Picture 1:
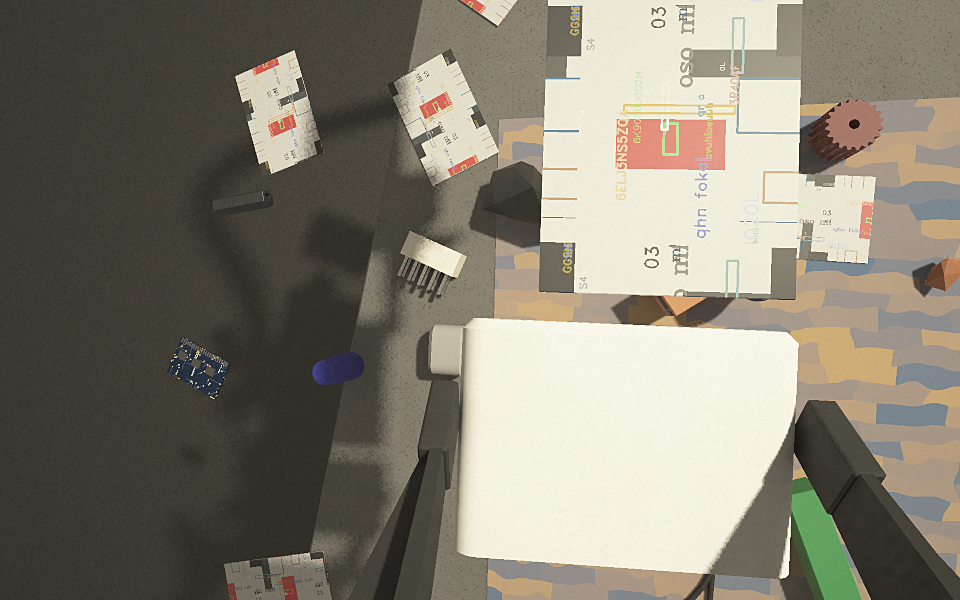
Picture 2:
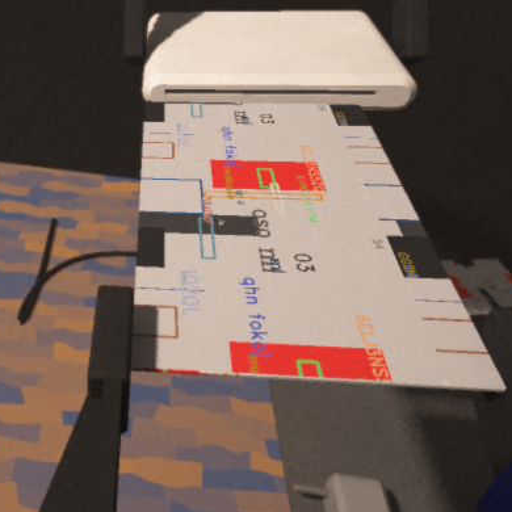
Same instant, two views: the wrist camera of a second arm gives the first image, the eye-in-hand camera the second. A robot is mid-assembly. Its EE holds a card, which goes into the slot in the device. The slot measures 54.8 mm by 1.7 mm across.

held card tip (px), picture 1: (664, 296)
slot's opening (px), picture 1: (637, 325)
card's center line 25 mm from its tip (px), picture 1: (667, 180)
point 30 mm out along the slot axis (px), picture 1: (643, 187)
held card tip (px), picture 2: (250, 104)
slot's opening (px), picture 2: (268, 92)
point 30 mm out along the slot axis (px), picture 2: (285, 151)
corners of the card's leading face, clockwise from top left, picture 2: (150, 101), (354, 104), (353, 107), (150, 104)
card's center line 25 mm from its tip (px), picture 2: (262, 156)
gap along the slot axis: 7 mm
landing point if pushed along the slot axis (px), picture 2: (248, 92)
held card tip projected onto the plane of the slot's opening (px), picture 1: (663, 326)
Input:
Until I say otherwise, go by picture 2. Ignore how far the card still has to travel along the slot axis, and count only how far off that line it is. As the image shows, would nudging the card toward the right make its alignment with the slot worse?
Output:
No
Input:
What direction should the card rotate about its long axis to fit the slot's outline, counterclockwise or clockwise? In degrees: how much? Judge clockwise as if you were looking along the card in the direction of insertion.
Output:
1 deg counterclockwise
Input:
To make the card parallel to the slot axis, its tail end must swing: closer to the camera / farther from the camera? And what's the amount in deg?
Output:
1 deg closer
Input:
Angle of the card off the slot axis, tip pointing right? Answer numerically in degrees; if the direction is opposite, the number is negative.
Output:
0
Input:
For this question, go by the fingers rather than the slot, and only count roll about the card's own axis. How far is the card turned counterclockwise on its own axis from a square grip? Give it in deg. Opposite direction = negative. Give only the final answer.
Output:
1
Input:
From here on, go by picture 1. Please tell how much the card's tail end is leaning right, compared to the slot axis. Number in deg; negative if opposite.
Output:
-1
